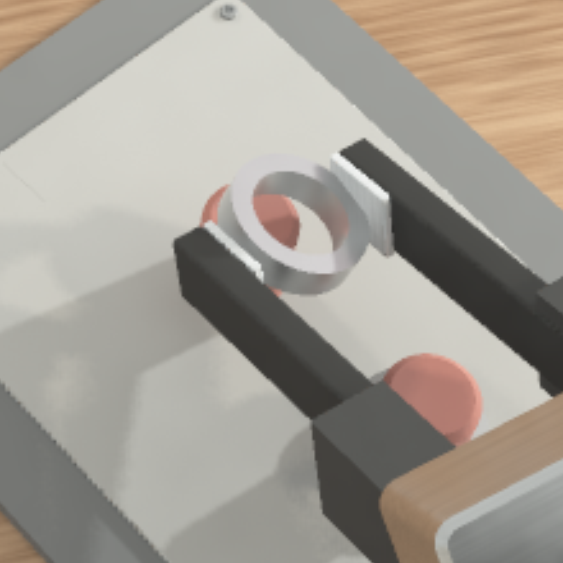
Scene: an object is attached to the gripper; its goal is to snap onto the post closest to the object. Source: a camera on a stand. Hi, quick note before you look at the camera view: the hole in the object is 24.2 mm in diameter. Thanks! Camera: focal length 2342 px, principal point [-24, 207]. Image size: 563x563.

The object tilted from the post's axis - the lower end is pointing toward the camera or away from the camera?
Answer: Toward

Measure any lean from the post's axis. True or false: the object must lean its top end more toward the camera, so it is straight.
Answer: True

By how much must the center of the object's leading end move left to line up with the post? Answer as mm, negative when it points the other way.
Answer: 9

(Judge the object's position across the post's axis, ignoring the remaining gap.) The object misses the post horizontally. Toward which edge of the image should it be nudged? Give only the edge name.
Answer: left

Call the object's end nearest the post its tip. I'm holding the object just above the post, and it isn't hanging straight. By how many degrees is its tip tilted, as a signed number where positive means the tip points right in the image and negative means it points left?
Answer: -14°

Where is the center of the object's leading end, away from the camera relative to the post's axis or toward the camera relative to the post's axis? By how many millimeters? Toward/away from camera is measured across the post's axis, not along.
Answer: Toward, 8 mm

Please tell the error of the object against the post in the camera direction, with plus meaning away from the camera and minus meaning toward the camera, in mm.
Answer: -8 mm
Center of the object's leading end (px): [285, 235]
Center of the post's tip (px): [251, 219]
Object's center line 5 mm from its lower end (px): [293, 222]
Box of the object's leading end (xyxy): [217, 177, 352, 295]
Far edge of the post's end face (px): [260, 185]
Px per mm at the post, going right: 4.2
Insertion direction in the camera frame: [-0.02, 0.50, 0.87]
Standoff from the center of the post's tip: 10 mm
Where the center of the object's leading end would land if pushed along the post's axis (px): [279, 256]
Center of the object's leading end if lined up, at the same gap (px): [256, 197]
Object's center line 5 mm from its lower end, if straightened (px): [288, 224]
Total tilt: 19°
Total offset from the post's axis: 12 mm
